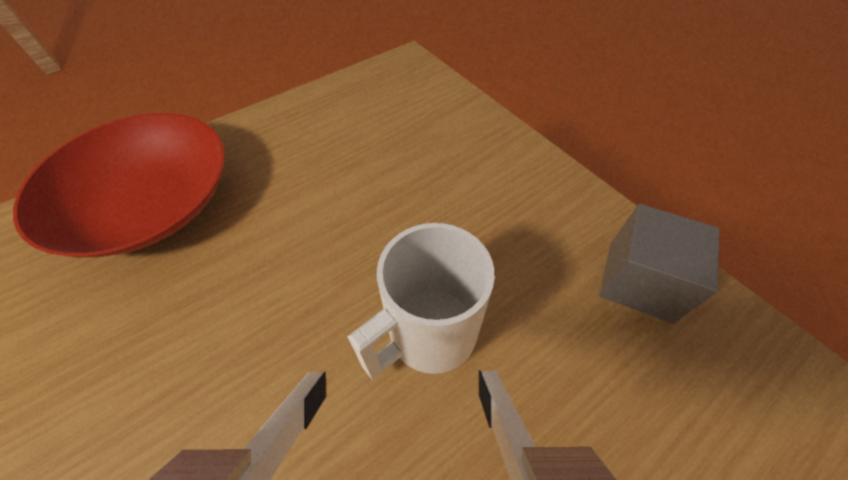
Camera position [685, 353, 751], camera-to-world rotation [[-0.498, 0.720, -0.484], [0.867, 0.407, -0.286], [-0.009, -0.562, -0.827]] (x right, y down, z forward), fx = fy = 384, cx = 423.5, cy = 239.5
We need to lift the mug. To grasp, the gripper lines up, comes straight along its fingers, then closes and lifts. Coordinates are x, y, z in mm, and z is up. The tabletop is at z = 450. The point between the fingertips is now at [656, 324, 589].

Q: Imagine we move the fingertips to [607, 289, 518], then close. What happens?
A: A finger hits the mug on the way in.

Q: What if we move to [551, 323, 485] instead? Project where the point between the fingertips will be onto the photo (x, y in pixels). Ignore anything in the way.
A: [480, 293]

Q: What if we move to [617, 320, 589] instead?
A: [438, 303]

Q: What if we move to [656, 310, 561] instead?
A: [379, 382]

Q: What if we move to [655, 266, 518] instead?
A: [327, 361]
